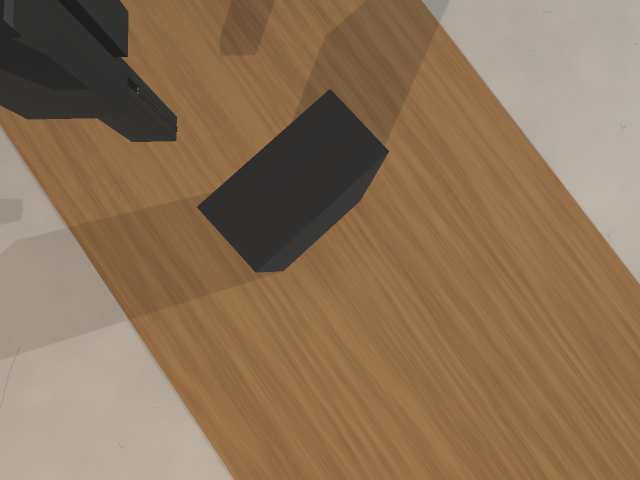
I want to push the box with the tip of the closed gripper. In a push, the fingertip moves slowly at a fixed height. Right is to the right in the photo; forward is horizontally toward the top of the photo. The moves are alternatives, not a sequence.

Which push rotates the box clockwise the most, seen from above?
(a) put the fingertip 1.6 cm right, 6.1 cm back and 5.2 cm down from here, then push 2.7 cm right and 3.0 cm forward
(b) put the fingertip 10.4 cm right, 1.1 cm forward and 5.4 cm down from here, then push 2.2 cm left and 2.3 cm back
(a)
